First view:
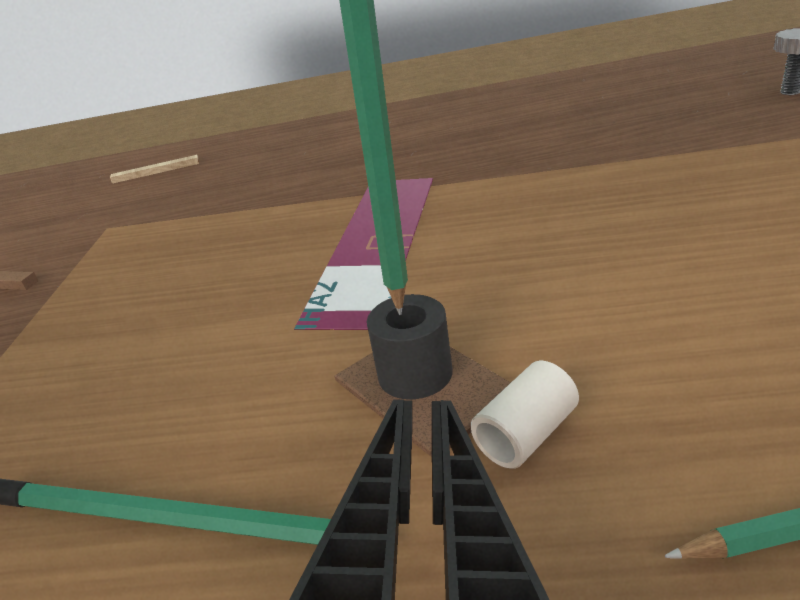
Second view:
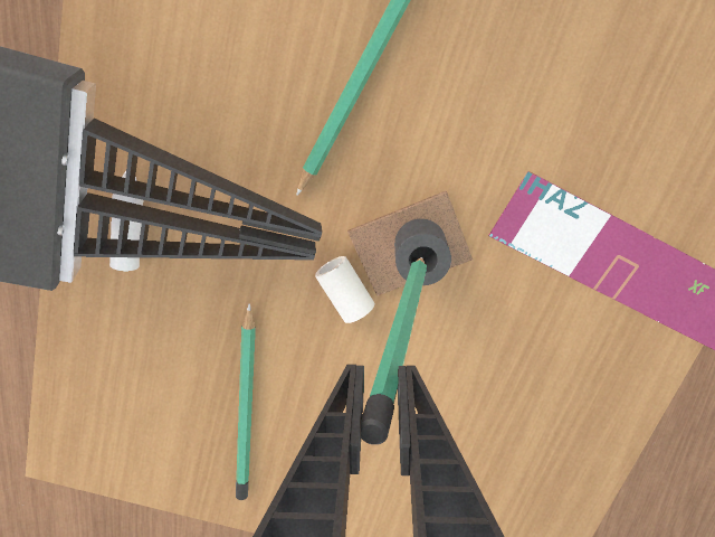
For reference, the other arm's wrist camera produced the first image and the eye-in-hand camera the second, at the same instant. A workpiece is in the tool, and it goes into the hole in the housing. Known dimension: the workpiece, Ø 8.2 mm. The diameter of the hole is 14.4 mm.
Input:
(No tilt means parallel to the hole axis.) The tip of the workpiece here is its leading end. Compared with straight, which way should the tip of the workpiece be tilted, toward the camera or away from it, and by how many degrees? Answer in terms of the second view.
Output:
Toward the camera, 2°

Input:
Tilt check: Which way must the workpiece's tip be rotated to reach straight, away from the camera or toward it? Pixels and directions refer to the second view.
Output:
The tip must be rotated 2° toward the camera.

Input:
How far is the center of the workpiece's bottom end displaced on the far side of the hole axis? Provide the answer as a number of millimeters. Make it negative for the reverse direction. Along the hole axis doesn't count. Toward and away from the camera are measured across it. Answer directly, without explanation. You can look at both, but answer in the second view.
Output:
-2

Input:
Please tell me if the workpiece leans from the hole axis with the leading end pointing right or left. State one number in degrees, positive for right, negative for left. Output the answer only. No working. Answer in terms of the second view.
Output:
9

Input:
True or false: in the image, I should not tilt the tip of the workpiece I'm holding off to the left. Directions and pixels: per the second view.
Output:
False
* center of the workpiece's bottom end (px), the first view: (400, 314)
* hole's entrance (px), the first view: (405, 315)
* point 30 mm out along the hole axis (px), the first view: (393, 241)
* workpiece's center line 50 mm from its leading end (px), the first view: (383, 192)
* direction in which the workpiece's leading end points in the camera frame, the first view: [0.11, 0.74, 0.66]
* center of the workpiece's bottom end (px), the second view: (421, 257)
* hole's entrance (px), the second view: (423, 260)
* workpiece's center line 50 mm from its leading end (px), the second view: (410, 297)
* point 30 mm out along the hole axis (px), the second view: (427, 283)
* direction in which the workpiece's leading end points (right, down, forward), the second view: [0.20, -0.35, 0.92]
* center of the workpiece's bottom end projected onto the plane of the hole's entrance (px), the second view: (421, 256)
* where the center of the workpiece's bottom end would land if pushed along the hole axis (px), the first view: (401, 319)

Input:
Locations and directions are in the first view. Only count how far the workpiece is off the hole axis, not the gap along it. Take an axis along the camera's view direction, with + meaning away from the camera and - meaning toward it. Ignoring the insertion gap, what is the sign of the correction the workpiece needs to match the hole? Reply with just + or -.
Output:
+

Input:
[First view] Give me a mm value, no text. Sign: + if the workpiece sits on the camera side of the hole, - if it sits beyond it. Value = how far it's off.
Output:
1
